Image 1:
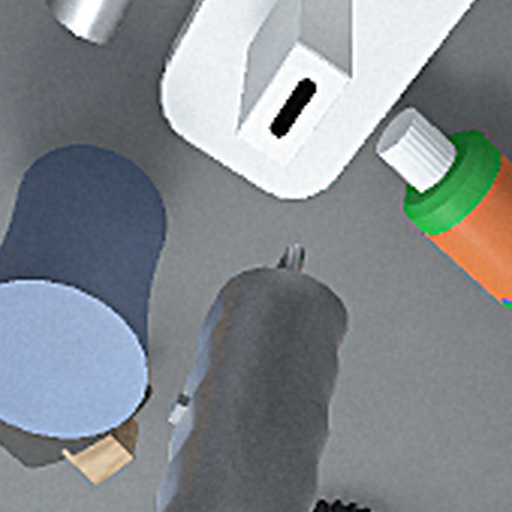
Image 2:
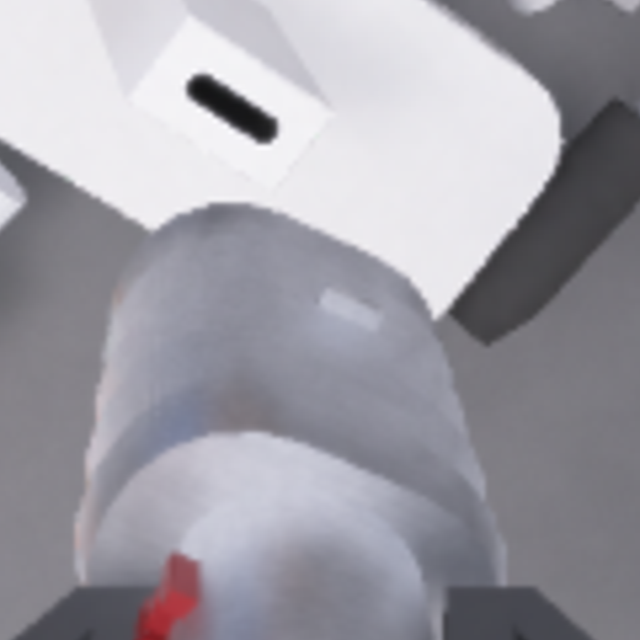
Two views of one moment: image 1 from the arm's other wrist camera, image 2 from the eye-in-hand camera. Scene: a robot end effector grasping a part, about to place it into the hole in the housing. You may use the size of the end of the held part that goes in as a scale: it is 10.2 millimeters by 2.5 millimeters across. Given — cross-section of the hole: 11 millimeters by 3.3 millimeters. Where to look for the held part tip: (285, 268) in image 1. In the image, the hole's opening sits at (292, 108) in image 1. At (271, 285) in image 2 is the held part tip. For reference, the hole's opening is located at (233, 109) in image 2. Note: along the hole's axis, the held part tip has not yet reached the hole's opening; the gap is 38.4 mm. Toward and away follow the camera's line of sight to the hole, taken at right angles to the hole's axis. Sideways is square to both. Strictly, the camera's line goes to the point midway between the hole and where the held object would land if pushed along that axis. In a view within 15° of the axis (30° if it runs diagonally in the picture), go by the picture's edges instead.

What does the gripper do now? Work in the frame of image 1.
Swing the part's back end 6 degrees right and 11 degrees to the near side, pivoting on its tip. Turn it 11 degrees clockwise, as seen from its back end. Shift the part 1 mm left and 4 mm to the near side. Then guide it straight in.
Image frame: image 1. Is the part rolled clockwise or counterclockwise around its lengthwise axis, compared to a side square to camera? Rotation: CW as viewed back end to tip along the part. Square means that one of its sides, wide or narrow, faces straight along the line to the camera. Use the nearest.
Clockwise
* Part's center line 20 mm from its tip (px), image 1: (261, 377)
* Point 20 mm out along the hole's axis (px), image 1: (287, 173)
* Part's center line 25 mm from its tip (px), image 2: (281, 404)
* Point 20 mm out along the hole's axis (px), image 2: (274, 189)
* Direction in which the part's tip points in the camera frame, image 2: [-0.08, -0.29, 0.95]
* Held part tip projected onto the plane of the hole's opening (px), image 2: (192, 113)
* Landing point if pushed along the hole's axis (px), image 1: (294, 133)
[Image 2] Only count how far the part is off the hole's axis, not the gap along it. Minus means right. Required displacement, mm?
-4 mm
